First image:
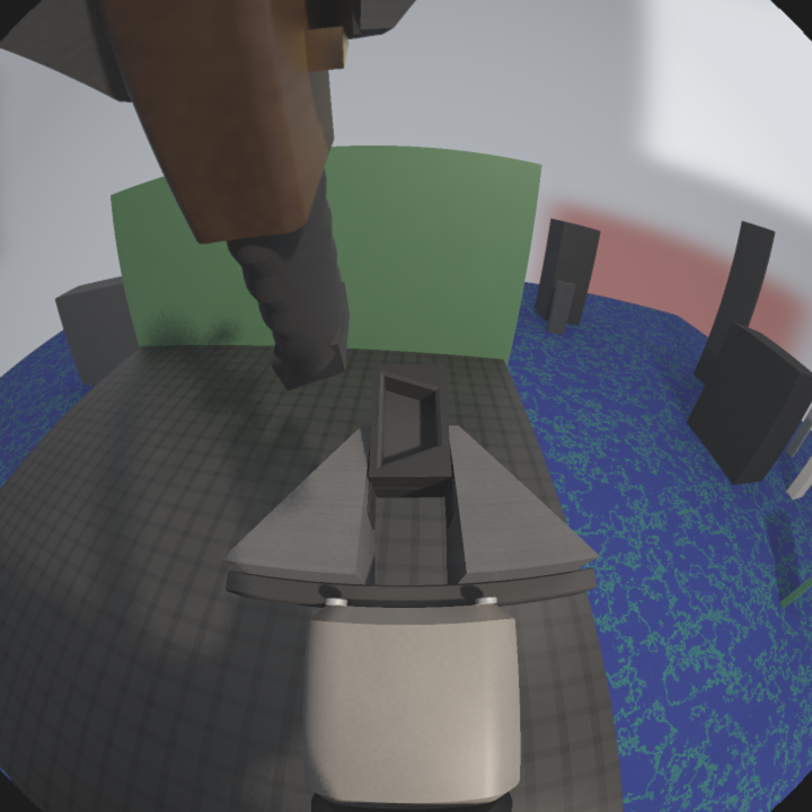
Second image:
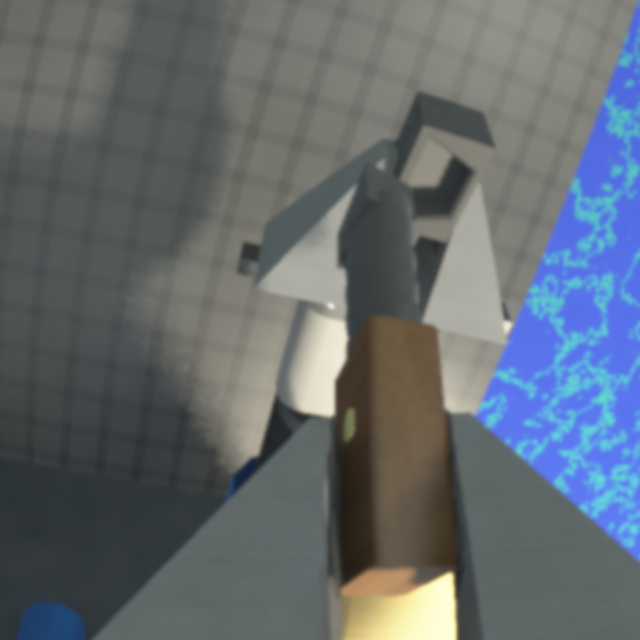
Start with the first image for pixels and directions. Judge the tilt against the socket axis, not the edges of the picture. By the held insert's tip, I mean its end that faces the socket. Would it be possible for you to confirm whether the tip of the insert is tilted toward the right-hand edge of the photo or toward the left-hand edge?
It is tilted toward the left-hand edge.
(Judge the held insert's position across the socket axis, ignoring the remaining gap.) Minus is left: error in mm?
-18.3 mm
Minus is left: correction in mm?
18.3 mm
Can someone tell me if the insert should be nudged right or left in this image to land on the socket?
It should be nudged right.
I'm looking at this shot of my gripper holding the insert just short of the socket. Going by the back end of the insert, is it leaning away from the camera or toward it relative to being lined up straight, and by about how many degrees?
Toward the camera, 8°
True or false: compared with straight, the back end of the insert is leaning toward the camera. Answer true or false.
true
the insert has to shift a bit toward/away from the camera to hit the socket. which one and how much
toward, 10.1 mm
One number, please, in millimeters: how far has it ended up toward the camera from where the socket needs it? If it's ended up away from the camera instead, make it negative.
-10.1 mm
